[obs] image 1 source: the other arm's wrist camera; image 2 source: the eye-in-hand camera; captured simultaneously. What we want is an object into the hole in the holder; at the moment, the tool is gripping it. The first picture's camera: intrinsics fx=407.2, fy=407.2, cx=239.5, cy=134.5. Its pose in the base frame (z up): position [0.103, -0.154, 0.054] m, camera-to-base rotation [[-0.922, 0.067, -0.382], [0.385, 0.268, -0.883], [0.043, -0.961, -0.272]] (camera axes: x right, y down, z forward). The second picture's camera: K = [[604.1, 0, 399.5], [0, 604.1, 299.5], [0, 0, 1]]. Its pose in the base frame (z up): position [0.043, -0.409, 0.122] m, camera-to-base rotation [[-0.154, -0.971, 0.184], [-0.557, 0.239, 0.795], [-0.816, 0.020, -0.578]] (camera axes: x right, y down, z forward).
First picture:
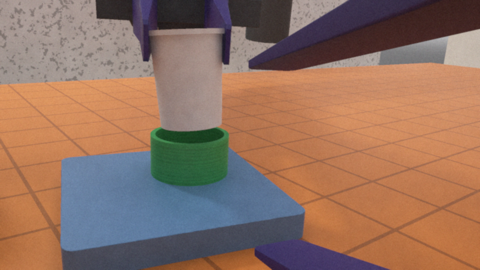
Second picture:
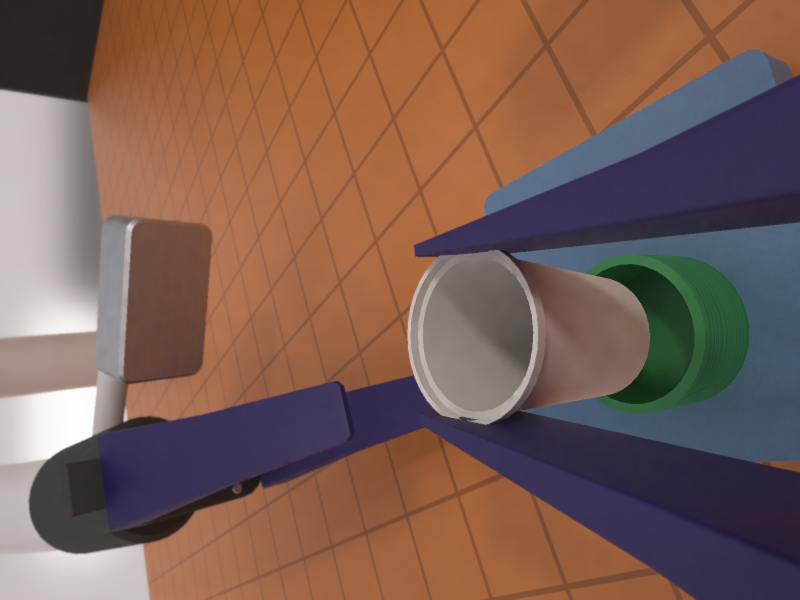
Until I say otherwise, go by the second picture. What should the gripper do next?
Swing the object's tail end 4° toward the bottom of the picture and 4° further from the camera, pivoting on its tip. Shift the object 4.7 mm nearer to the camera. Then slide it straight in.
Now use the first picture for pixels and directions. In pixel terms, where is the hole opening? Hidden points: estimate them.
[190, 133]
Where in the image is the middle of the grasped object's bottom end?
[191, 124]
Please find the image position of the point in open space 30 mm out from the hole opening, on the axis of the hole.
[190, 67]
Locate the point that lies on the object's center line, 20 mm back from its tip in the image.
[188, 79]
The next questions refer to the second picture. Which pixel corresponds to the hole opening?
[626, 333]
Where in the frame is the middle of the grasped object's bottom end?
[594, 336]
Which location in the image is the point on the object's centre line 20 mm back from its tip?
[537, 335]
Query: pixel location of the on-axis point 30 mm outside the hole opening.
[534, 341]
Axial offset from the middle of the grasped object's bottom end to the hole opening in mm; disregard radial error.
5.4 mm
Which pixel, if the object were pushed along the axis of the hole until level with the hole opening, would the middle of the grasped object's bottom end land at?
[608, 334]
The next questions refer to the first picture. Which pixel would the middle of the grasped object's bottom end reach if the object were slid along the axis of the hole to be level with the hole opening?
[191, 136]
